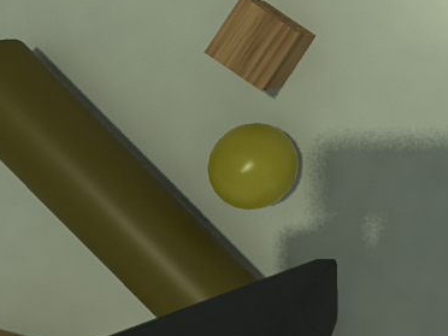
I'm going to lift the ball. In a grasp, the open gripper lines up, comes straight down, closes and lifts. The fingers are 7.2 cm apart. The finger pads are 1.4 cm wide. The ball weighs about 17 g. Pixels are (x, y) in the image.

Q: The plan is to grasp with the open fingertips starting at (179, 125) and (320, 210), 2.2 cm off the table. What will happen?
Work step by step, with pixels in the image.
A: Way in: clear.
The fingers overlap it by 1.6 cm from their tips.
Width at the pads: 3.6 cm
Once gripped, the pads press on it about 10° from head-on.
Weight: about 17 g
Center of mass: (254, 165), 0.0 cm horizontally from the middle of where it's gripped
The pads can hold that.
Answer: It's held firmly, and lifts cleanly.
